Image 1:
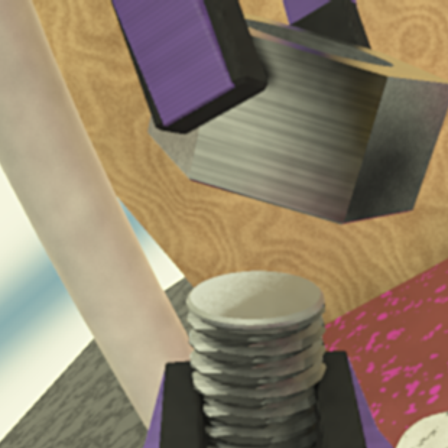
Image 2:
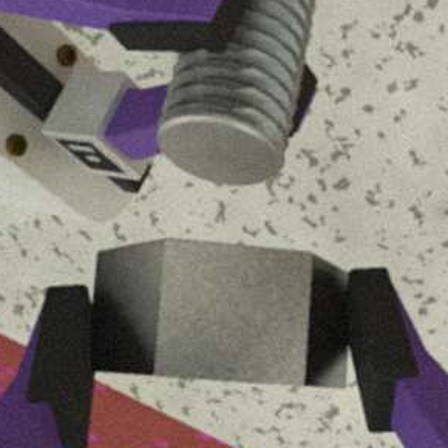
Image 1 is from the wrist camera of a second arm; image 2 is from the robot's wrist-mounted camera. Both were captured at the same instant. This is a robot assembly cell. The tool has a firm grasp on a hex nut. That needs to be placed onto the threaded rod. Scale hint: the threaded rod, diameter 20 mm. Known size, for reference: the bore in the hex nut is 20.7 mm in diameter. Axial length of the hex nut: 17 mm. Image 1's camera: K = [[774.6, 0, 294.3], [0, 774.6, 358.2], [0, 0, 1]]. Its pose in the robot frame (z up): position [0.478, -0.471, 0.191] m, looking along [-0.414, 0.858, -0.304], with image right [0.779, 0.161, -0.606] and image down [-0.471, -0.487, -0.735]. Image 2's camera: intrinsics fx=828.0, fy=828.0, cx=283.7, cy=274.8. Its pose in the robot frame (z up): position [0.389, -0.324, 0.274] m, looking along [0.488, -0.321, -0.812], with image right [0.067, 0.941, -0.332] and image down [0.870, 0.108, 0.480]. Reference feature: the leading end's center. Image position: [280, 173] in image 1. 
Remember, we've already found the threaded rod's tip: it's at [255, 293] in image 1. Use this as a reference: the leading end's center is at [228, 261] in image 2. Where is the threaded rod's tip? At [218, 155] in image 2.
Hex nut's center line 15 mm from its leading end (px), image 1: [310, 58]
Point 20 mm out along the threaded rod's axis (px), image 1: [251, 147]
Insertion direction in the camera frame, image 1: [0.01, 0.90, 0.45]
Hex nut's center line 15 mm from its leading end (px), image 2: [219, 366]
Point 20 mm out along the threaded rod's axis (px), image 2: [189, 277]
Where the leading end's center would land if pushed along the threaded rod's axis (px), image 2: [249, 166]
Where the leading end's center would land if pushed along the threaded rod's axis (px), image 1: [282, 284]
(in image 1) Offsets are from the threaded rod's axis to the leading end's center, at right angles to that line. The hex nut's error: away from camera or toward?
Away from the camera.
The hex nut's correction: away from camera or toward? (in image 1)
Toward the camera.
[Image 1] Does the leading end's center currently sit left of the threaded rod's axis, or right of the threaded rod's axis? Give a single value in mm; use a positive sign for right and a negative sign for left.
3.8
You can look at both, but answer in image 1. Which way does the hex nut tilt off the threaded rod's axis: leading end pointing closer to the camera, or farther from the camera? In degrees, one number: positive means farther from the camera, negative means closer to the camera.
1
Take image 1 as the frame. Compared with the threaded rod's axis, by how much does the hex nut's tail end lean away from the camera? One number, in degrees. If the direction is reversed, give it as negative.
-1
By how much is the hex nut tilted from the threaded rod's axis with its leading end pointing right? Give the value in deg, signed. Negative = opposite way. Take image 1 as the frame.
-15
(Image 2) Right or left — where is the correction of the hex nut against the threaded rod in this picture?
Left
